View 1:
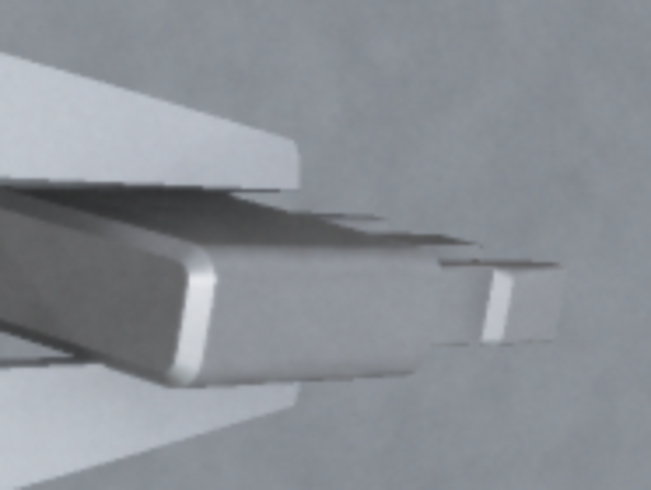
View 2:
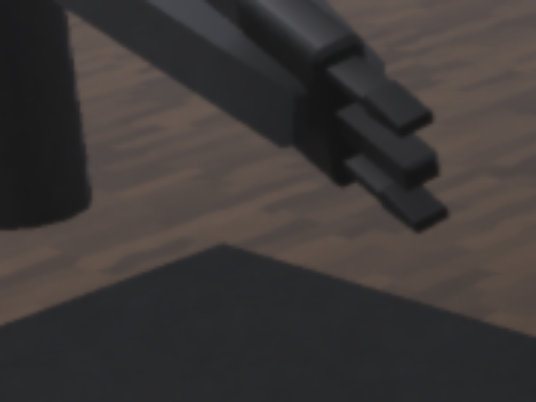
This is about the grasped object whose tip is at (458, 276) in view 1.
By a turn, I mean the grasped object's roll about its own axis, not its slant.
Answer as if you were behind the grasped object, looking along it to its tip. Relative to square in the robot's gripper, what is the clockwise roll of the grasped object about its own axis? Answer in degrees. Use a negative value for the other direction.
13
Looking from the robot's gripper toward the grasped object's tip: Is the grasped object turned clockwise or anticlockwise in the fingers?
clockwise
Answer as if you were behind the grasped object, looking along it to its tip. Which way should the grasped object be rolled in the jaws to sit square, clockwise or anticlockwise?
anticlockwise
